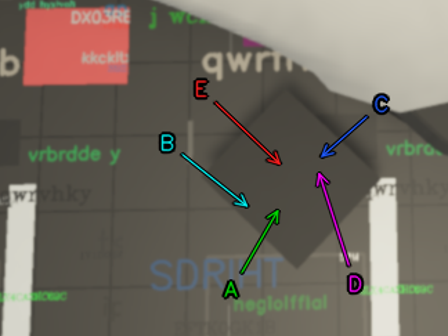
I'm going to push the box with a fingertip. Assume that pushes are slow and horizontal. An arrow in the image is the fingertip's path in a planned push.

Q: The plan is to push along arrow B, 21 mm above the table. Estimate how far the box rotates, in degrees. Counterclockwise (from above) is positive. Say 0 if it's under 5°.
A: 25
